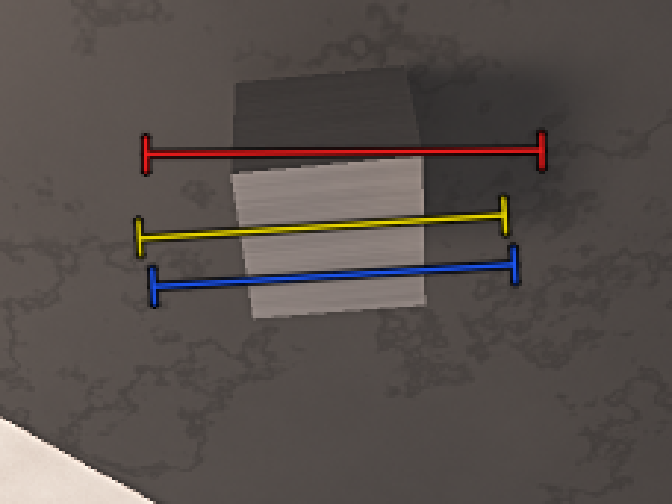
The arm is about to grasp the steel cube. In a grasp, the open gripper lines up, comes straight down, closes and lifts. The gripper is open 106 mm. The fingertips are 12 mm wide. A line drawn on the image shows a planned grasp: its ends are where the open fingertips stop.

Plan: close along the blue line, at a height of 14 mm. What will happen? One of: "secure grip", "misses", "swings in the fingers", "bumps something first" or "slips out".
misses
